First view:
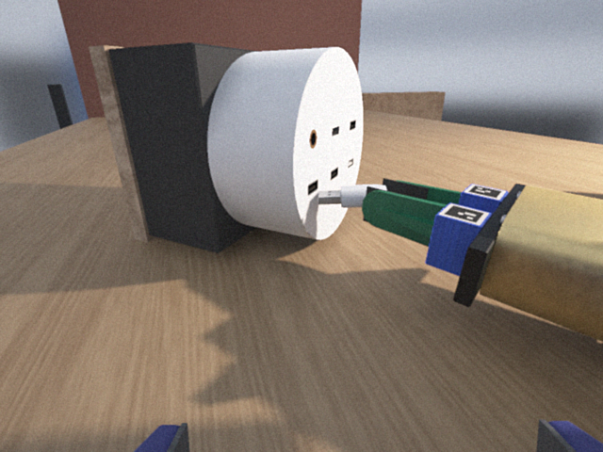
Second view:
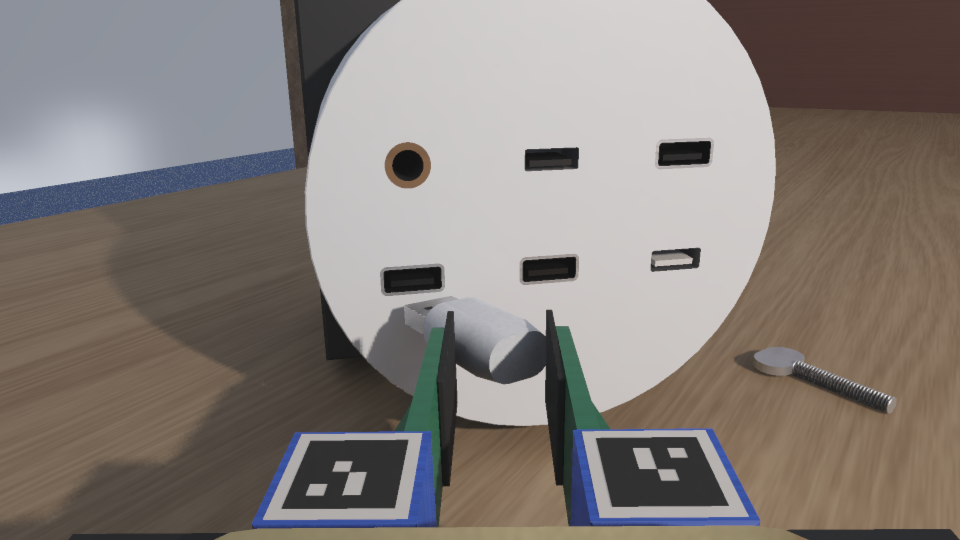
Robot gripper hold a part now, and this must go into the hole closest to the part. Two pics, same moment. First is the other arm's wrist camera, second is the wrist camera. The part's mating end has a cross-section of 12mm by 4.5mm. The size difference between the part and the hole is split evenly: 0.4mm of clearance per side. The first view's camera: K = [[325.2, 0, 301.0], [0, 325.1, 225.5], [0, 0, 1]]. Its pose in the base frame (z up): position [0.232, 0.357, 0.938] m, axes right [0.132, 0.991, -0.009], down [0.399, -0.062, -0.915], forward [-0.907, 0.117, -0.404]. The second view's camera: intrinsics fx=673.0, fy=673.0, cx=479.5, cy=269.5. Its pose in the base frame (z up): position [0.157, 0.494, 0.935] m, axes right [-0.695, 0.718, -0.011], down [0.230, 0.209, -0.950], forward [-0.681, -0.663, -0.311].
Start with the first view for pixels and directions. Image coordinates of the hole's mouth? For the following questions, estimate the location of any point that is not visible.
(313, 187)
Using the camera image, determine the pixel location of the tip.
(318, 197)
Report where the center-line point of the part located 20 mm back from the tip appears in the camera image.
(355, 196)
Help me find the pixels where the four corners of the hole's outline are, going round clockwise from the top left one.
(307, 185), (317, 179), (317, 188), (307, 195)
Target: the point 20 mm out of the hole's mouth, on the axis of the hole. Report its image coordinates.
(348, 192)
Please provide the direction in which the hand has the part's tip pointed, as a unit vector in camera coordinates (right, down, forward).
[-0.99, 0.03, 0.14]
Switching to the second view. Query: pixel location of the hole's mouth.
(412, 279)
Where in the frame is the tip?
(428, 309)
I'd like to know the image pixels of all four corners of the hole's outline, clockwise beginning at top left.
(383, 270), (441, 266), (441, 288), (384, 293)
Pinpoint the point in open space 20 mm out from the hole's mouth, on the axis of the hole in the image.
(424, 312)
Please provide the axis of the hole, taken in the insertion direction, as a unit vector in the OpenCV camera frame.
[-0.21, -0.30, 0.93]
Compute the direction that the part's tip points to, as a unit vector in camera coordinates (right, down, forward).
[-0.52, -0.19, 0.83]
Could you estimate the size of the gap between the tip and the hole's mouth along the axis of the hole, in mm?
2.2 mm
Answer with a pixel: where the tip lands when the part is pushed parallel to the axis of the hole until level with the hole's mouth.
(427, 306)
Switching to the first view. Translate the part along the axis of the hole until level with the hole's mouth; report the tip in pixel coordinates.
(315, 197)
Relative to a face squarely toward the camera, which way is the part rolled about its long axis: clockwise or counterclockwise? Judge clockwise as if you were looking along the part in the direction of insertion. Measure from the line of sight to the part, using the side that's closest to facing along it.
counterclockwise
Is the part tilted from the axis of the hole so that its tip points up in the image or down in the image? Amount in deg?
down, 10 deg
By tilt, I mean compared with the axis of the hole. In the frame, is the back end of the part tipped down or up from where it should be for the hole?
up
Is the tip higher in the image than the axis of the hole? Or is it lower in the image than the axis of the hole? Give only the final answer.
lower
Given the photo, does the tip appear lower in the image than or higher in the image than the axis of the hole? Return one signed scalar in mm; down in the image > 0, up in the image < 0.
5.1
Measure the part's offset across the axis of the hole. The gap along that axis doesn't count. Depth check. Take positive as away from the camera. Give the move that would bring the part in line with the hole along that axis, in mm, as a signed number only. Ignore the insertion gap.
-5.0
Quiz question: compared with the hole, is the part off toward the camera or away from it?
Away from it
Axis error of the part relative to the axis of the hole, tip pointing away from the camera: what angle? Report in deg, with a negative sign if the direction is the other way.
-17
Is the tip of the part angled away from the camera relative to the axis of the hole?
no
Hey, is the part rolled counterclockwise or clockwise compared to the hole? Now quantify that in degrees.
0 deg
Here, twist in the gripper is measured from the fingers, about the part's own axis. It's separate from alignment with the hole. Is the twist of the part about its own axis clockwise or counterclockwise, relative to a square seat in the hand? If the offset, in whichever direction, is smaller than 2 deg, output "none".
none
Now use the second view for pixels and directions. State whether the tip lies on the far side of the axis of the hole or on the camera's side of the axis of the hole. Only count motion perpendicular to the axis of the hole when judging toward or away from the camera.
far side
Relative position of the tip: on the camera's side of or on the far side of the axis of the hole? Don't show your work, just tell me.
far side
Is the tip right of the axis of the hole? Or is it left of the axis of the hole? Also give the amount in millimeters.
right, 1.0 mm
